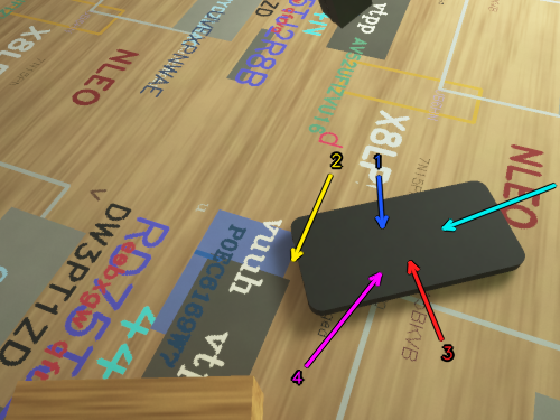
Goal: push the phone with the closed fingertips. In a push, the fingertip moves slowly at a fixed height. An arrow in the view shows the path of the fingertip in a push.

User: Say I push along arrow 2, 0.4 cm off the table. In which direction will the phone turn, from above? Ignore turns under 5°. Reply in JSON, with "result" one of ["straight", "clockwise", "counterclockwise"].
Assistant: {"result": "counterclockwise"}

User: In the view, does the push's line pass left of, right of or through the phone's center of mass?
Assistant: Left of it

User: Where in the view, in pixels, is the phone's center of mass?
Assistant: (403, 242)

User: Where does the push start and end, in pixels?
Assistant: From (330, 175) to (293, 259)
